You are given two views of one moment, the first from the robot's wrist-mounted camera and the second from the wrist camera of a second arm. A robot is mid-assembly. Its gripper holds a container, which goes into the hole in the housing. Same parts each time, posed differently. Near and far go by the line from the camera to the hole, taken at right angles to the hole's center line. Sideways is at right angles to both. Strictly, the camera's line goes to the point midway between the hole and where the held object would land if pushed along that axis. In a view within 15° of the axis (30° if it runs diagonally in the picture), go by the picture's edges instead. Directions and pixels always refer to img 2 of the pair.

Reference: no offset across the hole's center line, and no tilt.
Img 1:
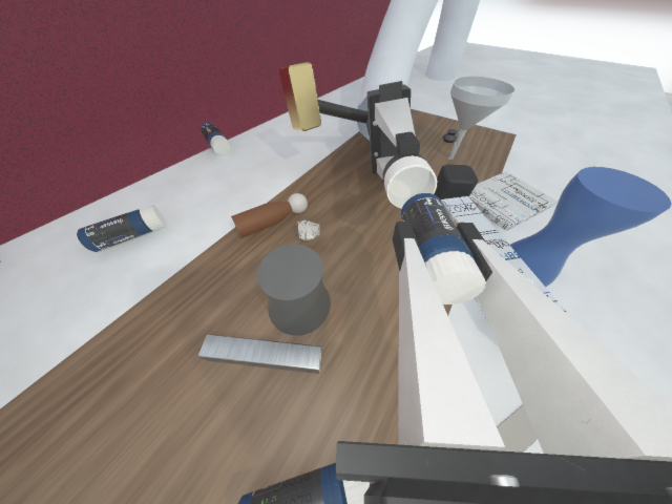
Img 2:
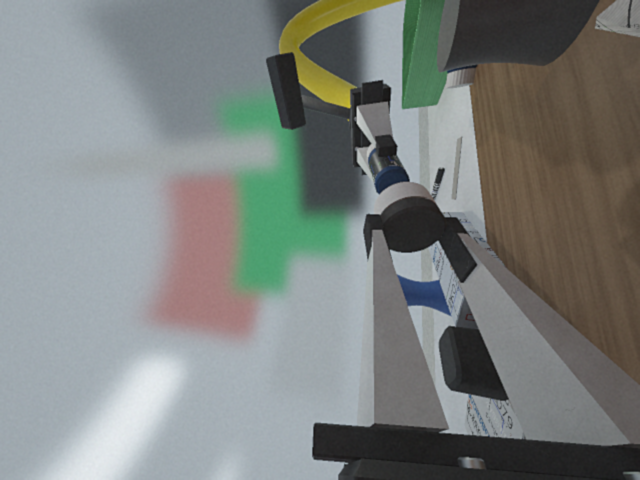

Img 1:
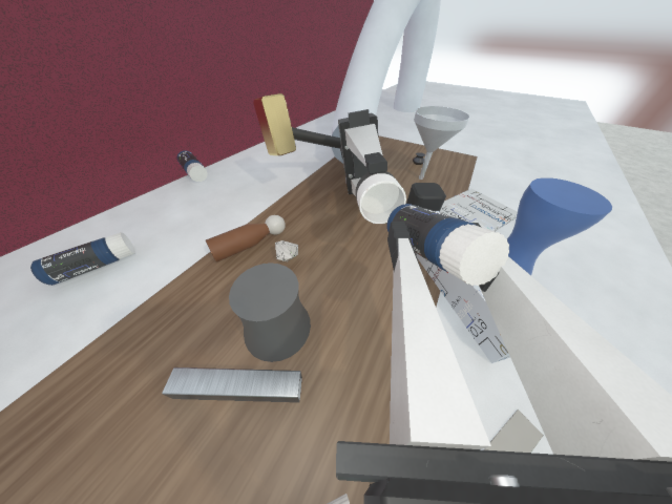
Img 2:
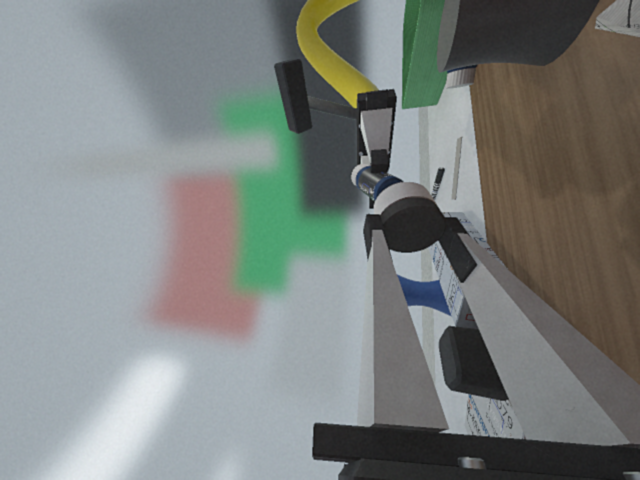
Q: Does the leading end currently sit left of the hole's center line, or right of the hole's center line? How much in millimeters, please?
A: 2 mm left
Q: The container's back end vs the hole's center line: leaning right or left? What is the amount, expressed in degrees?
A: 18.9 degrees left
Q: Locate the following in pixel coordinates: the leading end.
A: (392, 194)
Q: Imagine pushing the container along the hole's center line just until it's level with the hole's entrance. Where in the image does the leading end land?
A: (400, 215)

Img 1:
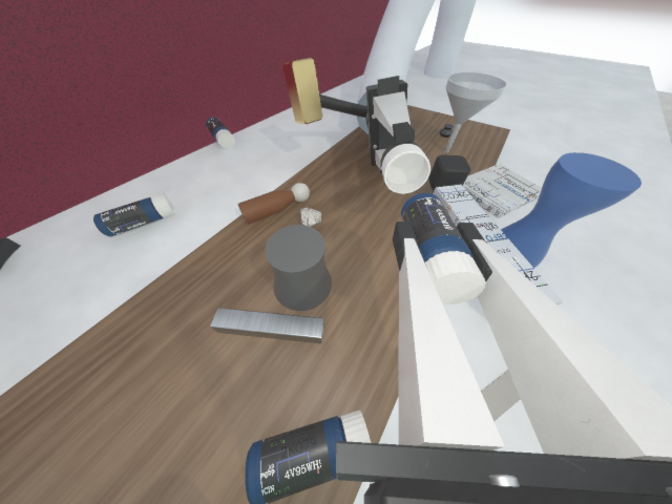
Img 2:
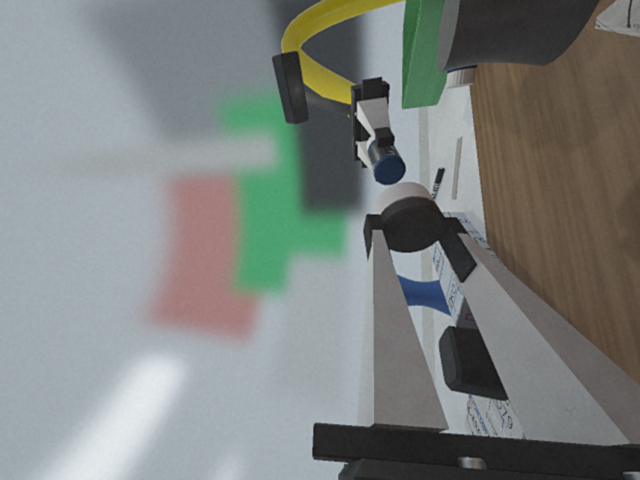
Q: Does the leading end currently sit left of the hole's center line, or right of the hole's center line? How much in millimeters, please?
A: 2 mm right
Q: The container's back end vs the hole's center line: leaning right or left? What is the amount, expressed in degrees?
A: 0.1 degrees right
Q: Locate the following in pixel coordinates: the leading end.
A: (390, 173)
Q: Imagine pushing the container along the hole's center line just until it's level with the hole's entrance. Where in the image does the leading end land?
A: (404, 205)

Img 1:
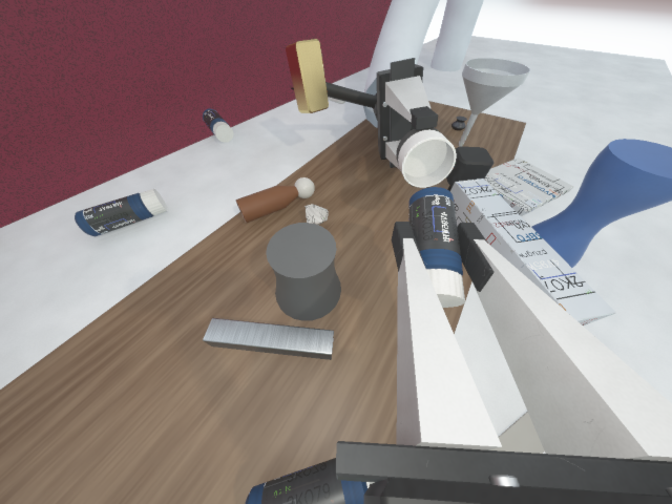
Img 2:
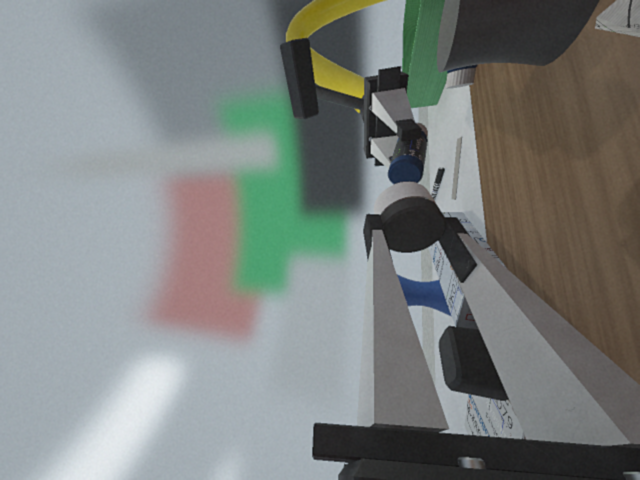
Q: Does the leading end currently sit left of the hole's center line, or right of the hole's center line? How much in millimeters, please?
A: 10 mm right
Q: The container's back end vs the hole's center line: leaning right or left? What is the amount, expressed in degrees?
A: 20.3 degrees right
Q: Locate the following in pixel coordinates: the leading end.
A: (404, 175)
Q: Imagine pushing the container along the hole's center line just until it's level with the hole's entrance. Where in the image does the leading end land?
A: (416, 198)

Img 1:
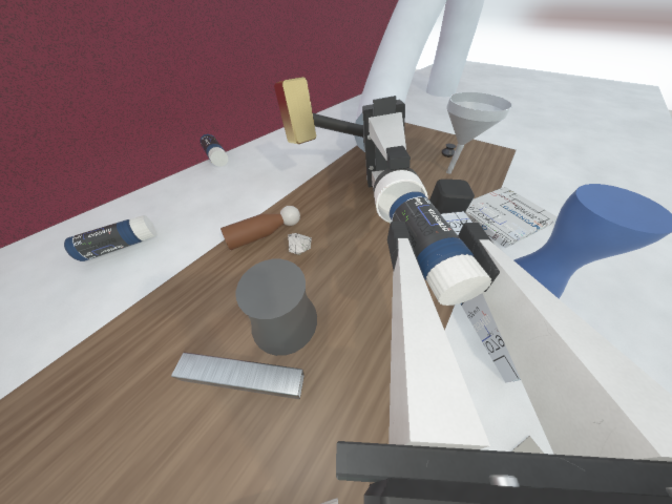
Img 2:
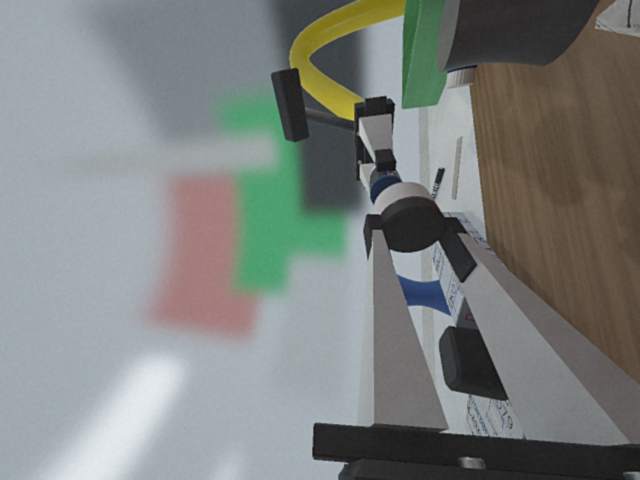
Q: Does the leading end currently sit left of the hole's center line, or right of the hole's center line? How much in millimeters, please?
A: 5 mm left
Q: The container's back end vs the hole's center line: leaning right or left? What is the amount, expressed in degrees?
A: 1.5 degrees right
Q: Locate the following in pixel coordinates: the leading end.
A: (387, 195)
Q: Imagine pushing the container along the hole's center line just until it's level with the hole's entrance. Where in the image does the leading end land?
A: (392, 206)

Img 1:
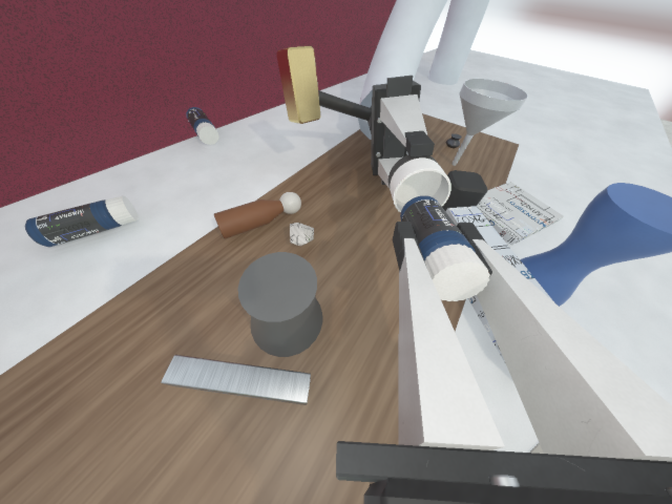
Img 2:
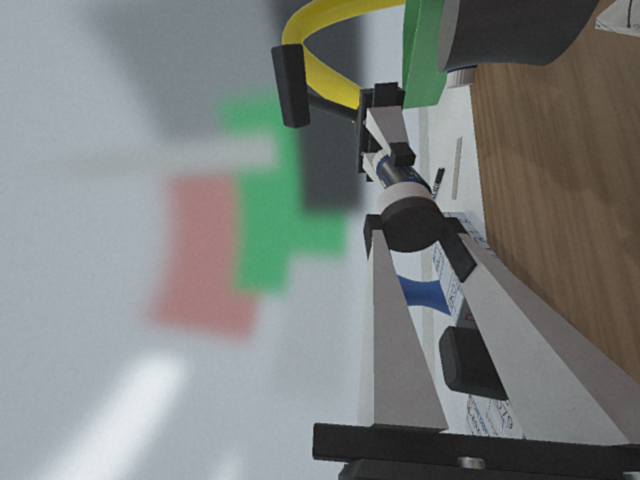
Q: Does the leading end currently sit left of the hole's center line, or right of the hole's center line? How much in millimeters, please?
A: 8 mm right
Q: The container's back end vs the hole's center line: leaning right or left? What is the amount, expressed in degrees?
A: 5.4 degrees left
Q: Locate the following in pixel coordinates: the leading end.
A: (413, 199)
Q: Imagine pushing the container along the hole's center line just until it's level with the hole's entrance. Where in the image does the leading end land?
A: (416, 204)
